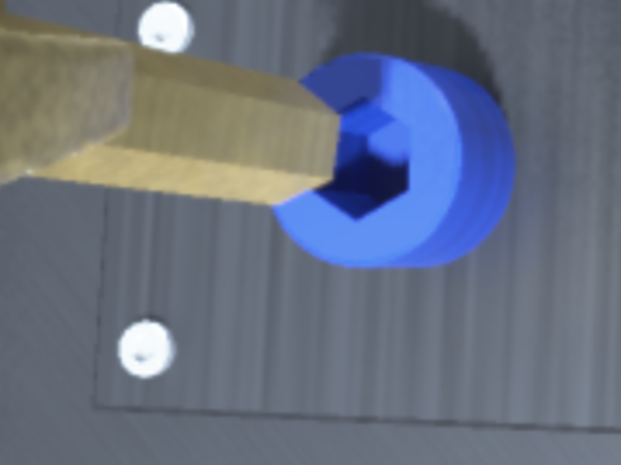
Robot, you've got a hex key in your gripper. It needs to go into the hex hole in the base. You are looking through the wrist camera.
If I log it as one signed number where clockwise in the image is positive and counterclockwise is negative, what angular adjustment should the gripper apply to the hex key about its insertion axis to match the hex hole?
-5°
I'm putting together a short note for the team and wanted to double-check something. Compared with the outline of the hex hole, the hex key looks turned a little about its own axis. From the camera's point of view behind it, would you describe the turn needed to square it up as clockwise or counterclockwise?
Counterclockwise
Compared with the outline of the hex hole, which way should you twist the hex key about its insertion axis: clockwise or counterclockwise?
Twist it counterclockwise.
